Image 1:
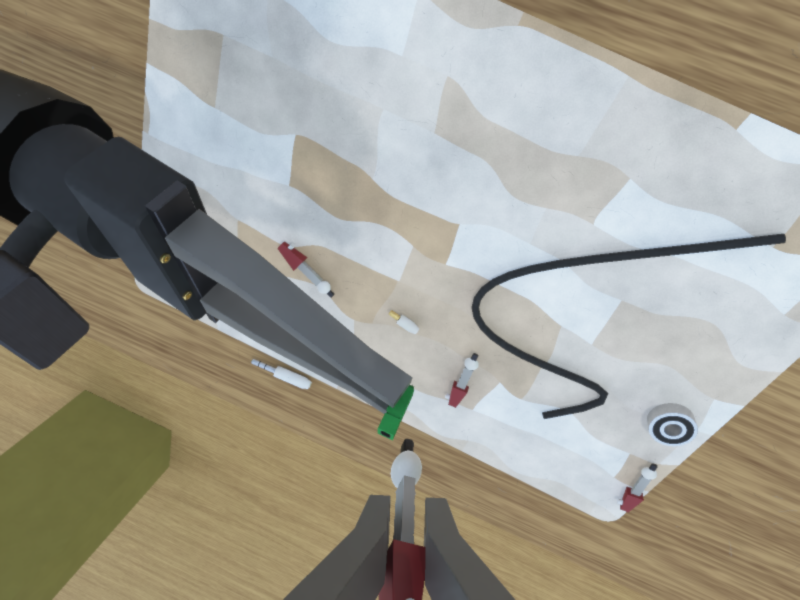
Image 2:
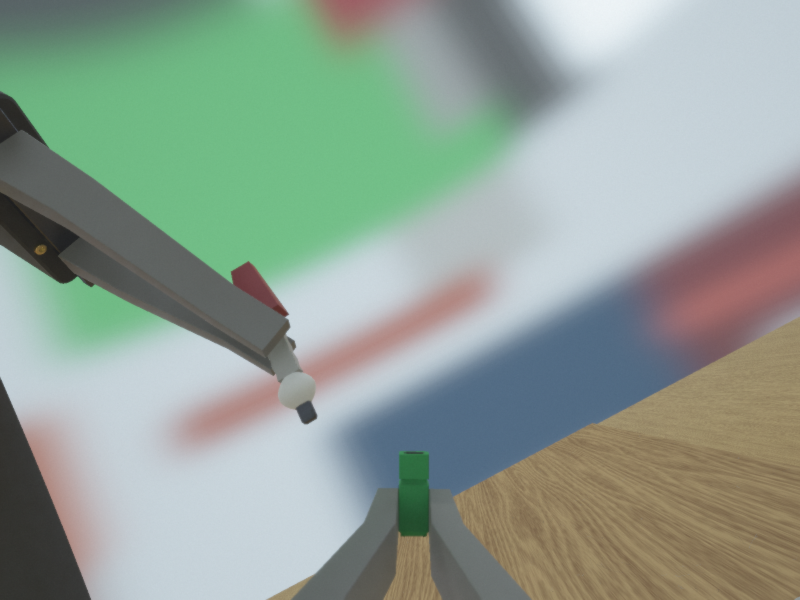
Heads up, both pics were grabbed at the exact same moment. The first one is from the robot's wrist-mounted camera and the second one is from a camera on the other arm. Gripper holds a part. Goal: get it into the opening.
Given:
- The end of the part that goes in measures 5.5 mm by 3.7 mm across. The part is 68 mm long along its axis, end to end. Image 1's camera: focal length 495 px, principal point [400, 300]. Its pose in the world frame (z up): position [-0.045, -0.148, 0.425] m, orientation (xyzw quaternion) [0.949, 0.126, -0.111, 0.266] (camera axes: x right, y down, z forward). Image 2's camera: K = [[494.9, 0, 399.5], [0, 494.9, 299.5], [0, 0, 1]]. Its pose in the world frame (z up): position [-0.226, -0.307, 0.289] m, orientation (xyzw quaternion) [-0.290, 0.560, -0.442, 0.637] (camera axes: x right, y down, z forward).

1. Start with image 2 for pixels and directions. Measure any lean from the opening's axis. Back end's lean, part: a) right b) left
b
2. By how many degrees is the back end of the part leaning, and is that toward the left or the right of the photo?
27°, toward the left.
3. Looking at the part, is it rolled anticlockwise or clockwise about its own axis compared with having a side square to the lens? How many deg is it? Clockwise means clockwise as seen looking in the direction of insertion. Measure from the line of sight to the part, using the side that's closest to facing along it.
Can't tell exactly from this view: somewhere between 23 deg clockwise and 6 deg anticlockwise. I'd look again from closer, or from another side.
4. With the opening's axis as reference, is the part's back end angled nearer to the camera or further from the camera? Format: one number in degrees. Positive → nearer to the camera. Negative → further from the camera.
-22
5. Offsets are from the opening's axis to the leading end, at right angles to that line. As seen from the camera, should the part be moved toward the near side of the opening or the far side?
near
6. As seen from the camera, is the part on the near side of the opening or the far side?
far
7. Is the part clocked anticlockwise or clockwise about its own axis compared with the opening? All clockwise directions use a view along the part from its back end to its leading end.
Clockwise
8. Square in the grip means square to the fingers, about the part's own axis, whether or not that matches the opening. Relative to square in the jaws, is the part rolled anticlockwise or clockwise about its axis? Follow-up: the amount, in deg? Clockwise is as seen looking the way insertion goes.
17 deg clockwise
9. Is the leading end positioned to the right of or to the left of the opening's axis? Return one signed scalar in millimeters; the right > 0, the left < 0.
-33.6
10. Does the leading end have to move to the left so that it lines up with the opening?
No
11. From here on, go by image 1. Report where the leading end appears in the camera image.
[407, 443]
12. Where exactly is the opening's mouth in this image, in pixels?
[385, 434]
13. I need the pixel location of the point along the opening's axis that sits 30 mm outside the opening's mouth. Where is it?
[353, 502]
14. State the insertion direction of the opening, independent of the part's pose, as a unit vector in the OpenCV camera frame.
[0.40, -0.78, 0.48]
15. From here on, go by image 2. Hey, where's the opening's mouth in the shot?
[413, 452]
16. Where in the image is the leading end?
[310, 421]
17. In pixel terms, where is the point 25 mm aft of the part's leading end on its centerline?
[283, 359]
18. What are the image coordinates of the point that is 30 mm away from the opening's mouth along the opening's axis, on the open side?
[414, 356]
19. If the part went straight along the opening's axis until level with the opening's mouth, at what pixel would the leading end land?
[309, 446]
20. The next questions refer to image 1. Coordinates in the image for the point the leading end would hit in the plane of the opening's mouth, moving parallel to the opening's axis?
[416, 421]
